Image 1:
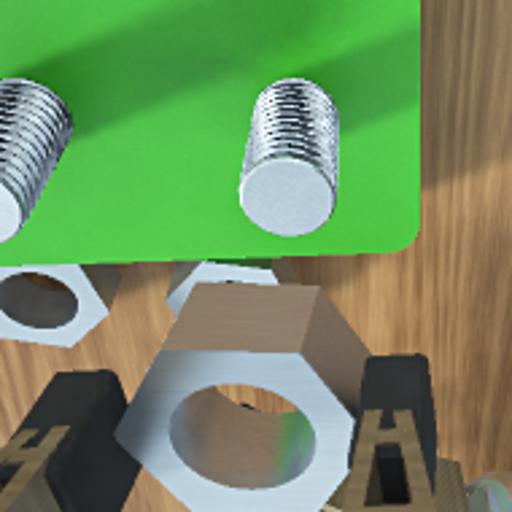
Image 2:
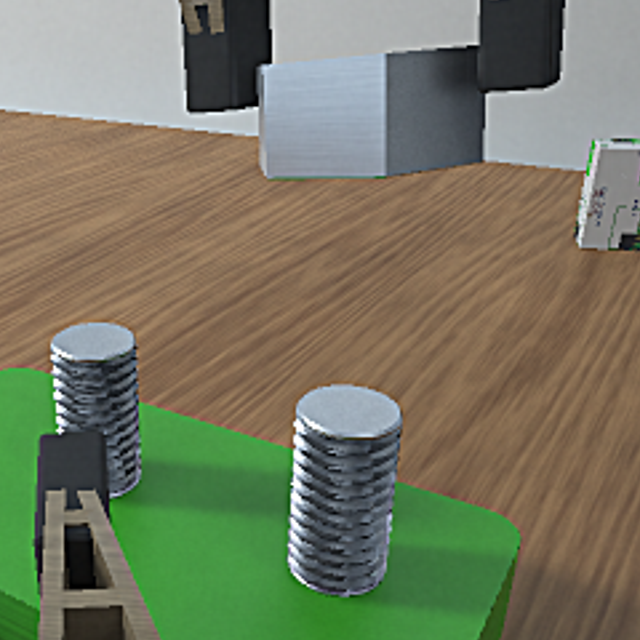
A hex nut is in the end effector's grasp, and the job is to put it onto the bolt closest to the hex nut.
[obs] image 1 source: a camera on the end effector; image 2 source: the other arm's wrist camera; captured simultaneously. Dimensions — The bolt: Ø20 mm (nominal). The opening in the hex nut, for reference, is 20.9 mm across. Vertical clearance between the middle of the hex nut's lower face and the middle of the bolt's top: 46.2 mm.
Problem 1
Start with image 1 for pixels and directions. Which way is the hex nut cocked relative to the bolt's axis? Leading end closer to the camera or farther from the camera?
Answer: farther

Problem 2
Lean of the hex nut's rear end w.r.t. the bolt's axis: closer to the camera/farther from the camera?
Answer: closer

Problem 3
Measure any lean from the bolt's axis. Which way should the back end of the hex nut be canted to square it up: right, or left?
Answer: It should be canted right.

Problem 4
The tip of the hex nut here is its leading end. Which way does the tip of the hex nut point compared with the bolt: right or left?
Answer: Right

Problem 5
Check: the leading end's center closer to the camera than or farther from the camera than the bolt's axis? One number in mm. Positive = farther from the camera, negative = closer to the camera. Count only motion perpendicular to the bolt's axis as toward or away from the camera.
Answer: 1.8

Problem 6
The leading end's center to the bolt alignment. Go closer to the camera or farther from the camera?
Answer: closer
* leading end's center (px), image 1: (268, 364)
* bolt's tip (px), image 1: (288, 199)
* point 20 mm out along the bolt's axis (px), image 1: (281, 258)
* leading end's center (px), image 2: (363, 165)
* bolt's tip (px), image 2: (349, 408)
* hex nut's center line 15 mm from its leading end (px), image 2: (362, 69)
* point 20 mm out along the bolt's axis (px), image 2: (357, 310)
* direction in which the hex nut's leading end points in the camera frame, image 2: [0.09, 0.95, 0.29]
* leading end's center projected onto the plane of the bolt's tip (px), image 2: (342, 411)
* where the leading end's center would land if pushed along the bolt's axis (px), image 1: (286, 206)

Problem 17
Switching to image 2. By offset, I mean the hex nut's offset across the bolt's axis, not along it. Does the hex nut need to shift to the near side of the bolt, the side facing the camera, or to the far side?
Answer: far
